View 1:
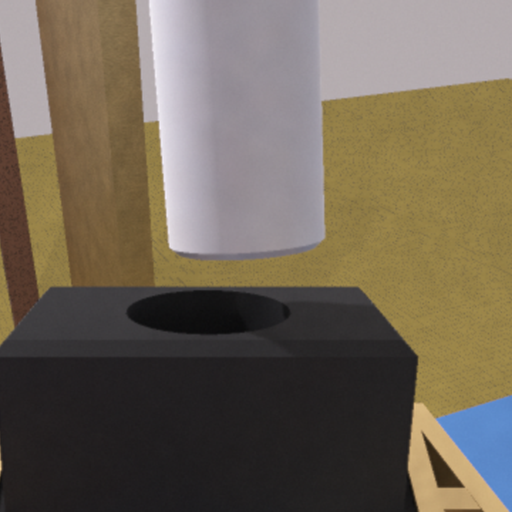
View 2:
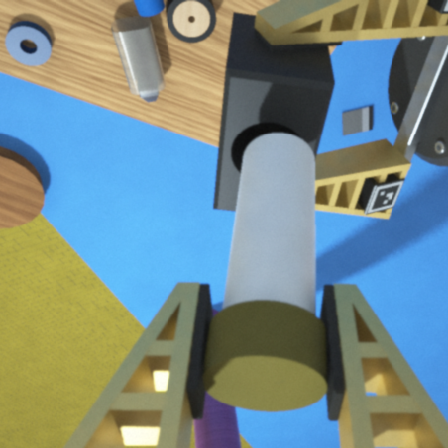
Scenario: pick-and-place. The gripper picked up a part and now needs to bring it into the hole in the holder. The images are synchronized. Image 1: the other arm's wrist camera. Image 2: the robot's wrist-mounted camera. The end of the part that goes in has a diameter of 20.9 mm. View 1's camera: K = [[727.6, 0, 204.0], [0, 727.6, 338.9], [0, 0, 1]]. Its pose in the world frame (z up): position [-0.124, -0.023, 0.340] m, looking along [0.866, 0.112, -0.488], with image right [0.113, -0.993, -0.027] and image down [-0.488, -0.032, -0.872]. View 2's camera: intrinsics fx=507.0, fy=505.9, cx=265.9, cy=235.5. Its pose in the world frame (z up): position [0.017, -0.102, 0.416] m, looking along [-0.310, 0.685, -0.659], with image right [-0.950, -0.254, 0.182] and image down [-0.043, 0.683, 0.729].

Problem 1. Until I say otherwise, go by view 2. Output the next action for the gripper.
Swing the part's back end 3° to the right and 4° nearer to the camera, pivoting on its tip. Move the part 3.4 mm to the left and 4.7 mm further from the camera. Then guide it straight in.
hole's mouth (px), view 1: [208, 310]
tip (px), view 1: [246, 248]
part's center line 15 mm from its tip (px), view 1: [240, 133]
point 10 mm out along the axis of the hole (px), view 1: [208, 240]
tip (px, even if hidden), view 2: [279, 159]
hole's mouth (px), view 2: [268, 154]
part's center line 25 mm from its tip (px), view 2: [275, 221]
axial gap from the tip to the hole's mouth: 9.4 mm
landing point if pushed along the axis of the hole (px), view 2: [278, 141]
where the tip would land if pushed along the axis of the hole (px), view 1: [245, 315]
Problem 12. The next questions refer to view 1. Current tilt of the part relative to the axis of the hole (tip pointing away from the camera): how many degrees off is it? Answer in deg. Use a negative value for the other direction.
-2
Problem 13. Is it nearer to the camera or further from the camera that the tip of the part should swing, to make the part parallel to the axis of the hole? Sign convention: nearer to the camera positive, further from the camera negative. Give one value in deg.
-2
